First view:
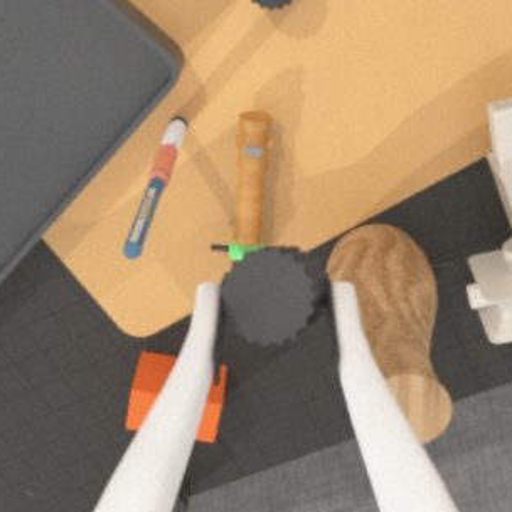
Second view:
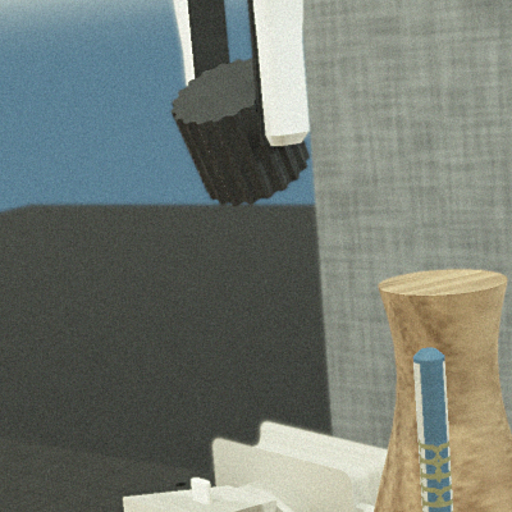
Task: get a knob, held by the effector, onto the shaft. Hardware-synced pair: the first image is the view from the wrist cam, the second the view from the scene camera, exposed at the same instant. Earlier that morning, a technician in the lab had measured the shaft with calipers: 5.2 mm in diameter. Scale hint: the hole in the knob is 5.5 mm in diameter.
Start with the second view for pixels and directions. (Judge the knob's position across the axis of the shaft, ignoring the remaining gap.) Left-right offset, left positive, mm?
27.9 mm

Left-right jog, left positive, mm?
-27.9 mm

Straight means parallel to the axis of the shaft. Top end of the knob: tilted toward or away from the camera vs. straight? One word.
toward

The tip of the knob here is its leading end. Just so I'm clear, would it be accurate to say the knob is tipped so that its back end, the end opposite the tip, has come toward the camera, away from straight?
Yes

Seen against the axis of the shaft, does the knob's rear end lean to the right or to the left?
left

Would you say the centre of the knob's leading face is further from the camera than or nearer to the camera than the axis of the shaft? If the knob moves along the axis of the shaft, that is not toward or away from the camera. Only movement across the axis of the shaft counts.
further

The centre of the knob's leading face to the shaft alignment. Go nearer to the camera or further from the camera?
nearer
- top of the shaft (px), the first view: (131,253)
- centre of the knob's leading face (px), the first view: (288,289)
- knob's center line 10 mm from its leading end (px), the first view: (277,293)
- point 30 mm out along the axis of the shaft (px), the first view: (109,313)
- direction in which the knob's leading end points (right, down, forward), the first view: [0.26, -0.03, 0.97]
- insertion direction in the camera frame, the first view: [0.01, -0.48, 0.88]
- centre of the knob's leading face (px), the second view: (257,171)
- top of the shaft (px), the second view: (428,349)
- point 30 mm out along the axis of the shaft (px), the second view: (418,173)
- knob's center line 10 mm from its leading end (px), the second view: (239,130)
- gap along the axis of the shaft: 29.0 mm
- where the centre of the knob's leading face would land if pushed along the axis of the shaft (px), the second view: (269,318)
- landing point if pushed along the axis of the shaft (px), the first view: (287,233)

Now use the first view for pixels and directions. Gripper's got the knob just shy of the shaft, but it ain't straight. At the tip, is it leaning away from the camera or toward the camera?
Away

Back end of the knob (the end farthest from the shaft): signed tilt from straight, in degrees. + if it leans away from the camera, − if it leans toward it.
-23°
